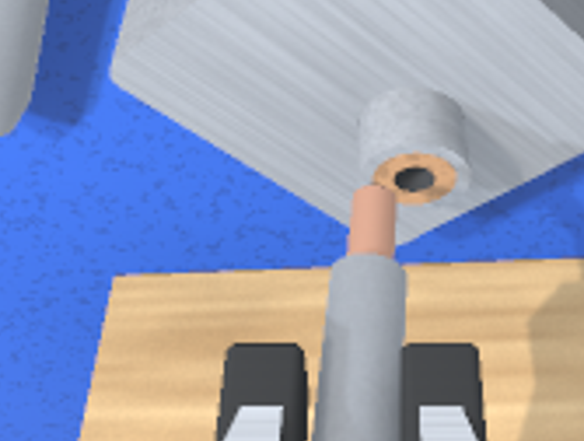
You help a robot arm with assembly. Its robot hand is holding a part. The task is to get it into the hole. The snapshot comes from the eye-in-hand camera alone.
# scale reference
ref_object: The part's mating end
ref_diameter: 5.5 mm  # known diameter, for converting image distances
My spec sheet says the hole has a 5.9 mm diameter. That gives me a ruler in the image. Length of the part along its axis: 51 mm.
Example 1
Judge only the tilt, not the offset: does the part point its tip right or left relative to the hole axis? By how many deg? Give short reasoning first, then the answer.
Tip at (375, 193)
20 mm back along its center line: (362, 352)
If it were straight, that would be at (379, 354)
The difference has a component of 16.3 px left
At about 9.38 px/mm, that's 16.3 / 9.38 = 1.7 mm
Its tail end leans asin(1.7 / 20) = 5° that way, so its tip points right
So: 5° right
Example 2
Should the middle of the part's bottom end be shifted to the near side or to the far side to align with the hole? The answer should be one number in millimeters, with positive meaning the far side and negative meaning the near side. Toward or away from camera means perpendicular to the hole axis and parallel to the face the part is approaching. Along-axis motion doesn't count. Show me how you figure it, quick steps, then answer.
Tip at (375, 193), hole at (414, 179)
Gap along the axis ≈ 9.4 mm
Pushed straight in, it lands at (373, 131)
Its miss has a component of 49.2 px to the near side
Scale that way ≈ 4.59 px/mm
Offset = 49.2 / 4.59 = 10.7 mm
So: 10.7
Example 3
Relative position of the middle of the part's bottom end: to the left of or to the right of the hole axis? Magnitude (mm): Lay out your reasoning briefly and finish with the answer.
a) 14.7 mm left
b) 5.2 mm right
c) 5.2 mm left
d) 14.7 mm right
Tip at (375, 193), hole at (414, 179)
Gap along the axis ≈ 9.4 mm
Pushed straight in, it lands at (373, 131)
Its miss has a component of 38.5 px left
Scale that way ≈ 7.42 px/mm
Offset = 38.5 / 7.42 = 5.2 mm
So: c
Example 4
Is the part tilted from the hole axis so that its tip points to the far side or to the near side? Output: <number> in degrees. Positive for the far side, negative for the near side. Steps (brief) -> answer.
If it were straight, the part would be seen about 55° from end-on
It's seen about 55° from end-on
Its tail end leans 55 - 55 = 0°
So: 0
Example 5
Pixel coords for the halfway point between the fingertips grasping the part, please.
(353, 368)
